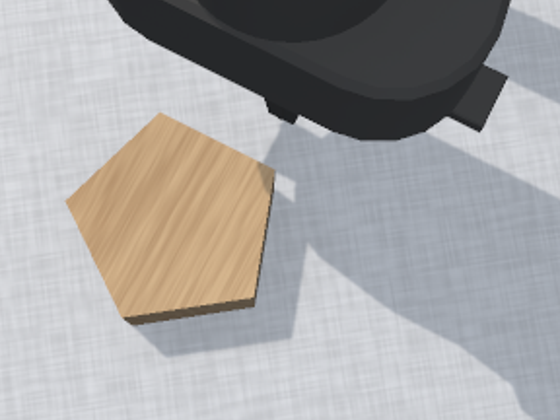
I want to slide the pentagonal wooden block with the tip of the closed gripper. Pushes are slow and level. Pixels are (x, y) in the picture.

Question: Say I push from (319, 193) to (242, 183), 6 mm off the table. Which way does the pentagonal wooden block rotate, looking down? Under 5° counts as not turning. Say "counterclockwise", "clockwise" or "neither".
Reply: counterclockwise
